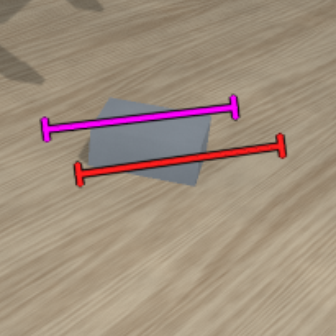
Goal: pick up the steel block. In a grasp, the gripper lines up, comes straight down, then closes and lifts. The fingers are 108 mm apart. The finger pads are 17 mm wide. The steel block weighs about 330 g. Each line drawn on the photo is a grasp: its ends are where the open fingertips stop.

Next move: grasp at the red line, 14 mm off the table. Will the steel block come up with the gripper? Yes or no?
No
